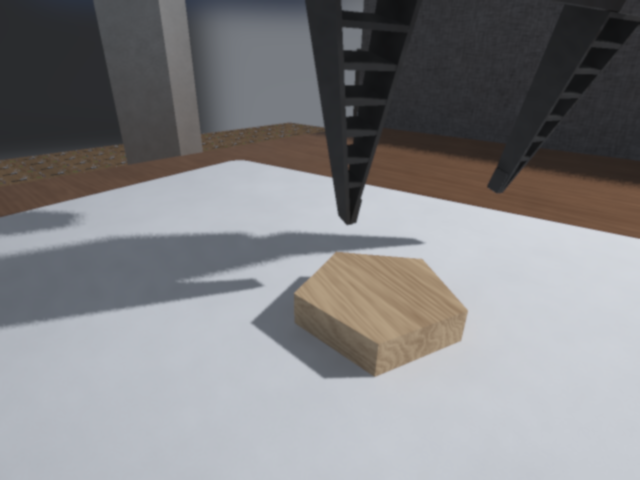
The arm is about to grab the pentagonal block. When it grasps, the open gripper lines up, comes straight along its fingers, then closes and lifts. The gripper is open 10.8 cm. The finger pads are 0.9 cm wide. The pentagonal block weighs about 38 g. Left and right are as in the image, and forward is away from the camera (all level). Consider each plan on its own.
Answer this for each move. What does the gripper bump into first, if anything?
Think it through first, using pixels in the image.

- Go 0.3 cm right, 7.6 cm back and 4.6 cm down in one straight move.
Path of the gripper's tip: [429, 203] to [466, 358]
Height above the table: 3.9 cm to -0.7 cm
After 4.3 cm, a finger hits the pentagonal block at [360, 303].
Answer: The pentagonal block

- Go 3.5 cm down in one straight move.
Path of the gripper's tip: [429, 203] to [421, 256]
Height above the table: 3.9 cm to 0.4 cm
After 2.2 cm, a finger hits the pentagonal block at [350, 262].
Answer: The pentagonal block
